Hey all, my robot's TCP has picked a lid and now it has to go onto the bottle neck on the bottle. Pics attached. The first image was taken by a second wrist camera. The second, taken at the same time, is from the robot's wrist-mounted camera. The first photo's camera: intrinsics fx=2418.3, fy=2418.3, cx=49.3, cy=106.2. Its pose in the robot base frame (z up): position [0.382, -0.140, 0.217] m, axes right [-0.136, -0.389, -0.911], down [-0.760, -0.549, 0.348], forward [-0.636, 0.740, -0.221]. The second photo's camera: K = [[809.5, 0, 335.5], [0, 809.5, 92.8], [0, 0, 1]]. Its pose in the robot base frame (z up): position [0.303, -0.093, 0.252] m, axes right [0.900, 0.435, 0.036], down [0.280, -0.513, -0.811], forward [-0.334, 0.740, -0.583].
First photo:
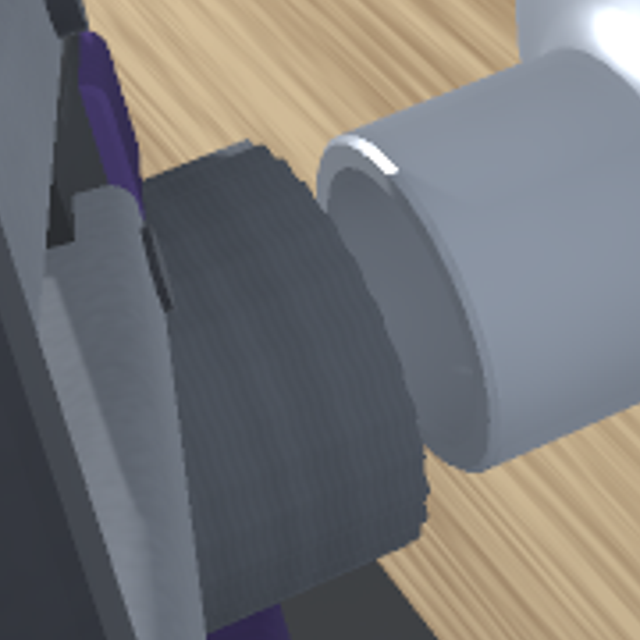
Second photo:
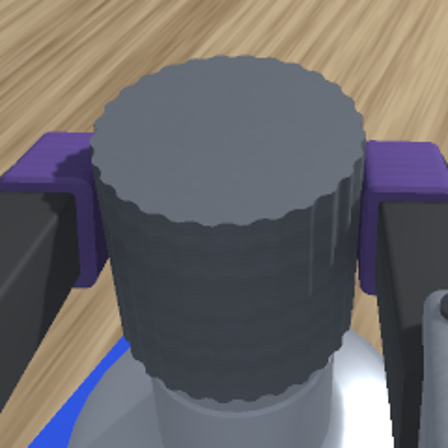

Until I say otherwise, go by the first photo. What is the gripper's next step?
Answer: It's lined up and straight, so slide it straight on.
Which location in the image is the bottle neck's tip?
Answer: (398, 306)
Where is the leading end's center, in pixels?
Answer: (319, 342)
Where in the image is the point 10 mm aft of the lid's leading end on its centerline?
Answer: (185, 398)
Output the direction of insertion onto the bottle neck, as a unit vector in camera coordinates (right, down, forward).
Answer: [0.91, -0.35, 0.22]
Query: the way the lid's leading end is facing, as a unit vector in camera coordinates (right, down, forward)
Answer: [0.91, -0.35, 0.22]
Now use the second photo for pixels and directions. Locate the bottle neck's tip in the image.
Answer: (241, 331)
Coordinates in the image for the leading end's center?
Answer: (239, 300)
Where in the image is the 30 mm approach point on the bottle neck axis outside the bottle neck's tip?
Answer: (233, 155)
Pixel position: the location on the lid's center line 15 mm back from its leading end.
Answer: (234, 214)
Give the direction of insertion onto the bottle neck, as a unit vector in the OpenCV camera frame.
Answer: [-0.04, 0.81, 0.58]
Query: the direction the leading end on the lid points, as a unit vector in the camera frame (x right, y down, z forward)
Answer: [-0.04, 0.81, 0.58]
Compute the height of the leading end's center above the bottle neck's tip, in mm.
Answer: 6
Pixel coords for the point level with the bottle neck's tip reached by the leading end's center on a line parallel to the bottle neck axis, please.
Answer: (240, 331)
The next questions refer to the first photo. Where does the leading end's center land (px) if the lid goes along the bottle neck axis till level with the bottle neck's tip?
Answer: (399, 308)
